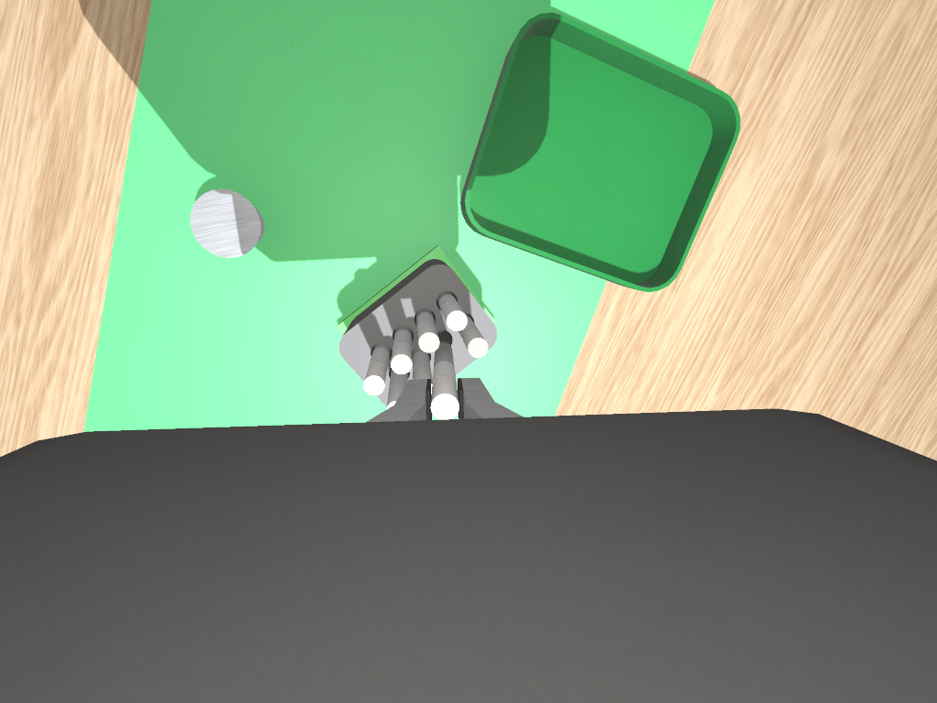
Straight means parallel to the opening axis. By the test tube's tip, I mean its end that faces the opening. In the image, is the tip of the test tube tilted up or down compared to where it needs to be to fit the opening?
down

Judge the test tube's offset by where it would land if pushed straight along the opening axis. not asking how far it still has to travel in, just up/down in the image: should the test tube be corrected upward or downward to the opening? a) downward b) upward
b

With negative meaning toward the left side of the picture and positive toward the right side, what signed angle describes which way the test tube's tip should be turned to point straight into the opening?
-3.7°

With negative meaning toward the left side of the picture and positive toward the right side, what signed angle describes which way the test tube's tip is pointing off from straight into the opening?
+3.7°
